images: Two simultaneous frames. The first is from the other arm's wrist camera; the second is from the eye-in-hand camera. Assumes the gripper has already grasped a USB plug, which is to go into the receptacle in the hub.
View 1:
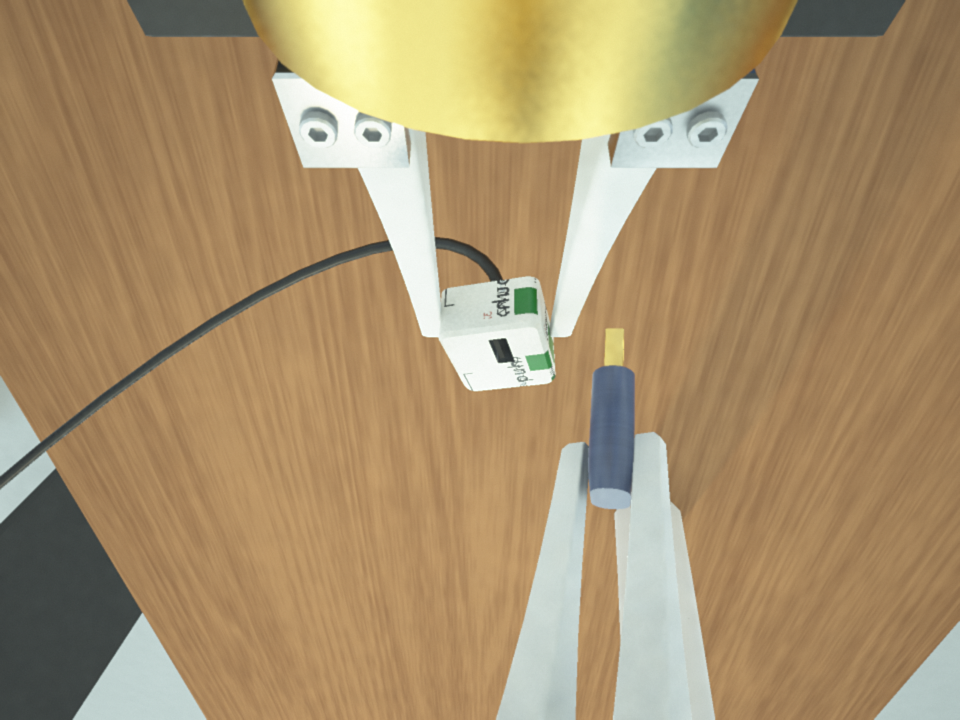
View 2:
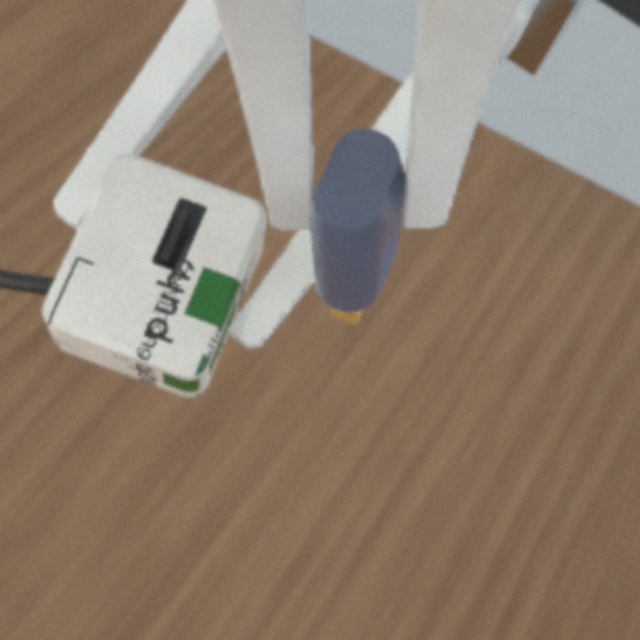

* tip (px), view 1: (615, 340)
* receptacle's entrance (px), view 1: (502, 351)
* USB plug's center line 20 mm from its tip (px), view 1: (613, 409)
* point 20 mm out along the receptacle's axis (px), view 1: (502, 416)
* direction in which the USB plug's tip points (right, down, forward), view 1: [0.14, -0.86, 0.49]
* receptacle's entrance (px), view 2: (179, 234)
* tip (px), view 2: (357, 288)
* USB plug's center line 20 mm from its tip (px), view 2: (357, 242)
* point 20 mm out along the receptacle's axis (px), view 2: (176, 188)
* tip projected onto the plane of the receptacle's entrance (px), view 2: (355, 291)
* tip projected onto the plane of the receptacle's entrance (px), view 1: (614, 334)
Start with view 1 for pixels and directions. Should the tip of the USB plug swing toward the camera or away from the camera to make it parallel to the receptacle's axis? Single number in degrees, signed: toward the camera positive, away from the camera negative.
-1
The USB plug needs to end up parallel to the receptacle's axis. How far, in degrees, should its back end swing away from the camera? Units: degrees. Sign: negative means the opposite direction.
-1
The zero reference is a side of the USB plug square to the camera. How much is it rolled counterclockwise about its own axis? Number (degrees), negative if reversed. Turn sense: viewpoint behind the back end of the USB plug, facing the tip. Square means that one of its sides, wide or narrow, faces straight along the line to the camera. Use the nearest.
1
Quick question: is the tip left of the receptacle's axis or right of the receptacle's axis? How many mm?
30.1 mm right
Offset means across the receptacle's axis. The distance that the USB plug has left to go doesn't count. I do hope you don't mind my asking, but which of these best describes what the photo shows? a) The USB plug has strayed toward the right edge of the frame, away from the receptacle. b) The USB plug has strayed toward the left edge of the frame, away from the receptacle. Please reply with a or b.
a
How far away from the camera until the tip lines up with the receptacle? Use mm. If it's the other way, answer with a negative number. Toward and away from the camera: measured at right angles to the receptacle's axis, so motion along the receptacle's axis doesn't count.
4.5
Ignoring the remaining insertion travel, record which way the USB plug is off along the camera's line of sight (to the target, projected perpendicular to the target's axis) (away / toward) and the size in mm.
Toward, 4.5 mm
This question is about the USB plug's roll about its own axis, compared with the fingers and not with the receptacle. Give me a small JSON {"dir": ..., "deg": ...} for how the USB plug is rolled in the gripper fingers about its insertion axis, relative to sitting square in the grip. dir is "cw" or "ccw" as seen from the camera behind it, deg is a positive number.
{"dir": "cw", "deg": 23}
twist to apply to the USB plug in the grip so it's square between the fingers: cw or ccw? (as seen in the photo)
ccw
